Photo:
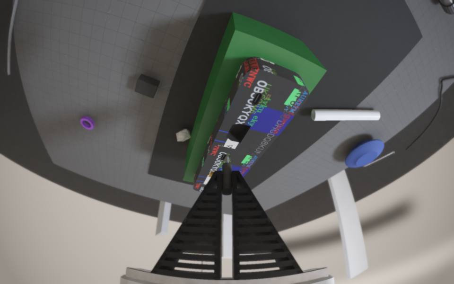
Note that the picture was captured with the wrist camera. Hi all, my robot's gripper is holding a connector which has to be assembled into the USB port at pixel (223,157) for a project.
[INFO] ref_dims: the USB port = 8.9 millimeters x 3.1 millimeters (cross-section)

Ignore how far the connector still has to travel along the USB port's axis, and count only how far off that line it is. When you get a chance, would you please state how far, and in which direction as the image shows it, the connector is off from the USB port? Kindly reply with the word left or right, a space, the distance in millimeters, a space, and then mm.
right 3.0 mm
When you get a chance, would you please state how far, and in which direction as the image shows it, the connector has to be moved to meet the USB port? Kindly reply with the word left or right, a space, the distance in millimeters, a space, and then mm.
left 3.0 mm
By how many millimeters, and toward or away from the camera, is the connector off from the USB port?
12.8 mm toward the camera.
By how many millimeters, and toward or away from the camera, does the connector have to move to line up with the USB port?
12.8 mm away from the camera.
